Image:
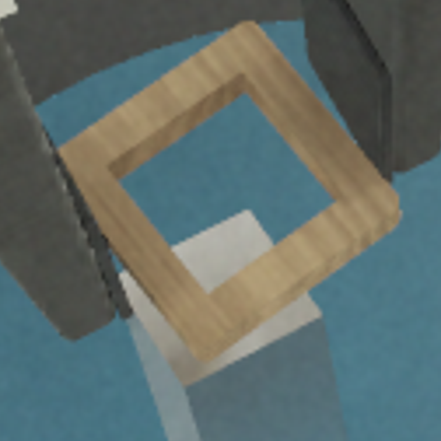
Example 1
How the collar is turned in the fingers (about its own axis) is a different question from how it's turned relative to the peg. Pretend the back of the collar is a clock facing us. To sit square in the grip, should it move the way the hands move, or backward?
It should move the way the hands move, 9°.

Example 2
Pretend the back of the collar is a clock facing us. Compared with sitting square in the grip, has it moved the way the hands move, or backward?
It has moved backward, 9°.

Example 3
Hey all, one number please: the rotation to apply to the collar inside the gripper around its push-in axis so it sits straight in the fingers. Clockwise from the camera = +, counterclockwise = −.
9°

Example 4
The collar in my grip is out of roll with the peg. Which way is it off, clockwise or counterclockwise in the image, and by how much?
Counterclockwise, by 7°.

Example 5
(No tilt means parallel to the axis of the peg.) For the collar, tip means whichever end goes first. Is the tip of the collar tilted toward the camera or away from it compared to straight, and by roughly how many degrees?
Away from the camera, 16°

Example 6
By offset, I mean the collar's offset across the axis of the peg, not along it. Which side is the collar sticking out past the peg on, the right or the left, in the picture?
right

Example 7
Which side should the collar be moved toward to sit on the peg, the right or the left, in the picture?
left

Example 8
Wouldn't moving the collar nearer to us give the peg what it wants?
Yes
